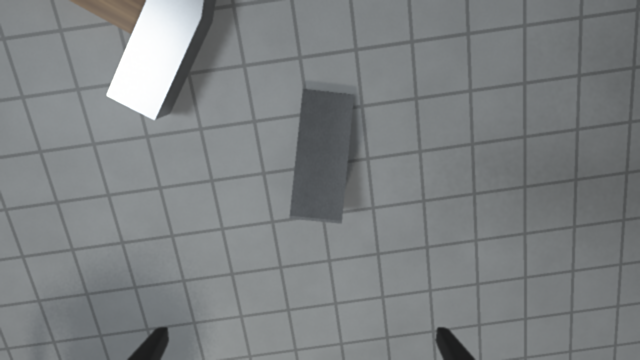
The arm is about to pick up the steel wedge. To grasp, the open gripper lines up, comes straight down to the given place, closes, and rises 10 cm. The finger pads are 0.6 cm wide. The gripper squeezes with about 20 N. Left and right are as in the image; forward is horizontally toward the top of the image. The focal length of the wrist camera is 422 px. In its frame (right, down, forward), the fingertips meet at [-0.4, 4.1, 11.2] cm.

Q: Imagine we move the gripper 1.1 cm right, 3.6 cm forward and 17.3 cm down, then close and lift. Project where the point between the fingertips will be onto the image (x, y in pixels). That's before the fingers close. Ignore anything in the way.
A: [321, 116]

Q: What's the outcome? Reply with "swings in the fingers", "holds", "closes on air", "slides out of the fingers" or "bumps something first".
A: closes on air
